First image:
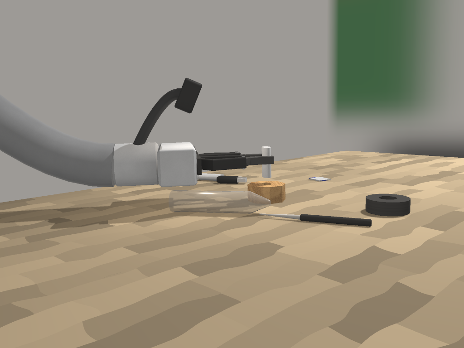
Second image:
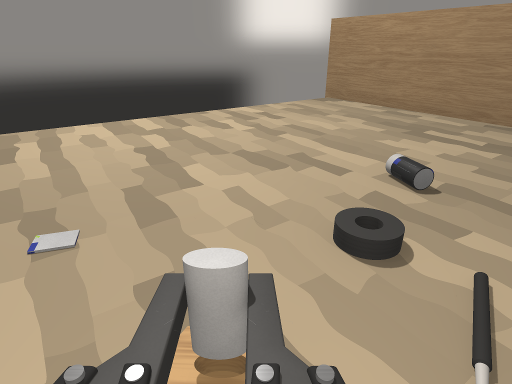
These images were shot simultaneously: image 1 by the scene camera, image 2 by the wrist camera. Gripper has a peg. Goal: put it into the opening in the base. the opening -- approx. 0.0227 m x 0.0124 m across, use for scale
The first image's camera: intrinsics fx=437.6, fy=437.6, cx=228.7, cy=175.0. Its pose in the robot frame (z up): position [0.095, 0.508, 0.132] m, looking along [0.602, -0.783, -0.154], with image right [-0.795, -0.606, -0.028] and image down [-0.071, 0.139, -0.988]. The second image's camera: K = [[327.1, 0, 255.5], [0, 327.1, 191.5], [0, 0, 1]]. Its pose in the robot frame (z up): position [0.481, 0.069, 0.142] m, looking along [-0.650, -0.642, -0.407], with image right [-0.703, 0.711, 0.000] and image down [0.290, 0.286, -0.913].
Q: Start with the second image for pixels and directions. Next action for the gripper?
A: Turn the peg 3° clockwise, as seen from its tail end. Then slide it straight in.

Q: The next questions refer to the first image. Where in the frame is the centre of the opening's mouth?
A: (266,183)

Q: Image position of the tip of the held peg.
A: (266,176)

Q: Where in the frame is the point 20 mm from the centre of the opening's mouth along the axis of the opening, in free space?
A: (266,169)

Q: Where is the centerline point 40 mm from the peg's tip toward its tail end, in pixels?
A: (266,148)

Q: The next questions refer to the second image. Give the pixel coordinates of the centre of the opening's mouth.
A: (221,363)

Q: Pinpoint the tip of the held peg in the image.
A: (220,346)

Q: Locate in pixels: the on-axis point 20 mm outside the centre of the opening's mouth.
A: (219,327)

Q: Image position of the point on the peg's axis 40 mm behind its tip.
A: (215,262)

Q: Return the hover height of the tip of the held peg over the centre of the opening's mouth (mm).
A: 10 mm

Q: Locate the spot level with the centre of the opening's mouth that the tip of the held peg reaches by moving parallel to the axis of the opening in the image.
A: (221,363)

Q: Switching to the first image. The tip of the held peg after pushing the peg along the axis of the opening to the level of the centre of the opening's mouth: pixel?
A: (266,183)
